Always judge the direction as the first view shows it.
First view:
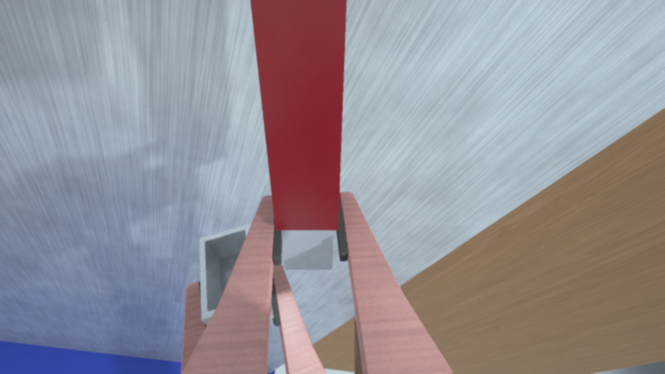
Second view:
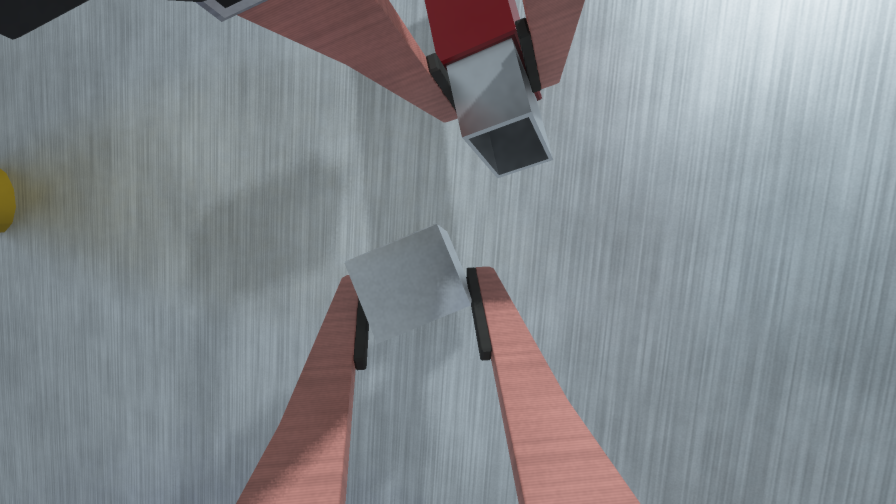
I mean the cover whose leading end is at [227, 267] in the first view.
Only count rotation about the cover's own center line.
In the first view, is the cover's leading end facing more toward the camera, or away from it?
Toward

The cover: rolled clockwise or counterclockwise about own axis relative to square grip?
Clockwise
